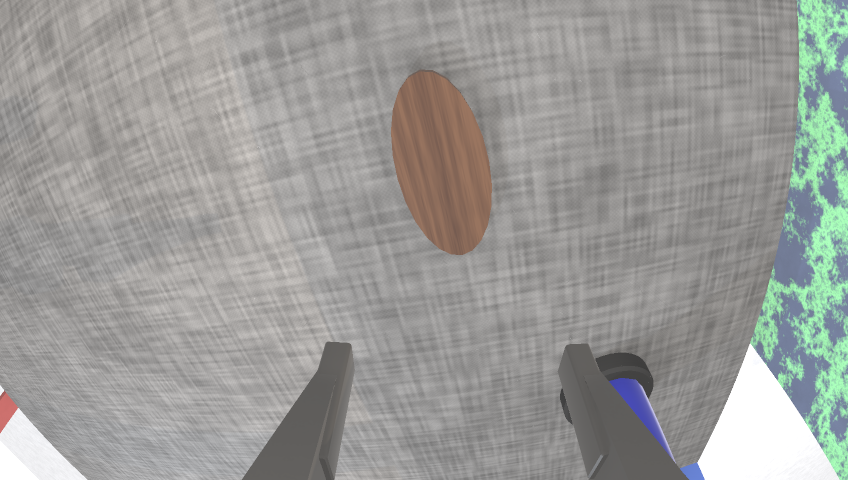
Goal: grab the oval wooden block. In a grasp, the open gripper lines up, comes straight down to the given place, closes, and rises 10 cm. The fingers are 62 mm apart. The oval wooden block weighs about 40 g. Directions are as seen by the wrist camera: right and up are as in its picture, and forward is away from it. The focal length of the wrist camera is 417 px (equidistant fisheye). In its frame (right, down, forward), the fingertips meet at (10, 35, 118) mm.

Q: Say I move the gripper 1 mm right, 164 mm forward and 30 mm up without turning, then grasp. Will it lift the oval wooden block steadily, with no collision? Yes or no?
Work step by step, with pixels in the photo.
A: Open fingertips: (394, 246) and (485, 248)
Their height above the table: 3 mm
Way in: clear.
The fingers overlap it by 10 mm from their tips.
They meet a corner or a slope.
That's too steep for friction to hold.
Answer: No

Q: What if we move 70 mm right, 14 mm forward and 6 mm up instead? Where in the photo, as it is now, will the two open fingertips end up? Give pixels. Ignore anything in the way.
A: (570, 325) and (713, 317)
